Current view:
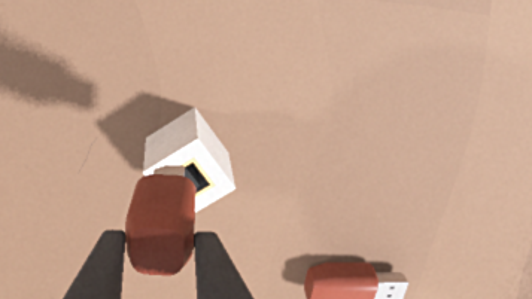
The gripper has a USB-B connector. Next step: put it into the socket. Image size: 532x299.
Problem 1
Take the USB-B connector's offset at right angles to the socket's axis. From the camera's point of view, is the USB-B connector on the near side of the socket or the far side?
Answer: The near side.

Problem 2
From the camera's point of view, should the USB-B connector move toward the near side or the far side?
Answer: Toward the far side.

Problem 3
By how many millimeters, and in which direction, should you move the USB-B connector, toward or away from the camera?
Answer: 7.7 mm away from the camera

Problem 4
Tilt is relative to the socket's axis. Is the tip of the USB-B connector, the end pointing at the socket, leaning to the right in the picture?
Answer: Yes

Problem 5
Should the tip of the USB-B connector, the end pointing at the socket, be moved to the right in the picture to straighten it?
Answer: No

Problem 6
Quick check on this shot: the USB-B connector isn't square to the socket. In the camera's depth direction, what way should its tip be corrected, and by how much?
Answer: Toward the camera, 7°

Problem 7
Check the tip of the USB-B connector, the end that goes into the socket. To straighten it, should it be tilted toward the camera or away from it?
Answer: Toward the camera

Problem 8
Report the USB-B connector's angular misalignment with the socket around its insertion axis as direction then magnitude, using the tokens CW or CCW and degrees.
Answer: CW 36

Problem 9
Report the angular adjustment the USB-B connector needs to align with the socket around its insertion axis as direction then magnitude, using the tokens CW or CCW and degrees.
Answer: CCW 36

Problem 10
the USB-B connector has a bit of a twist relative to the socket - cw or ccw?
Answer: cw

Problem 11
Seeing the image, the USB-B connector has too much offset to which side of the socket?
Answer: The left

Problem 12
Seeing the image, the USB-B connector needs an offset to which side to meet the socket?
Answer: The right
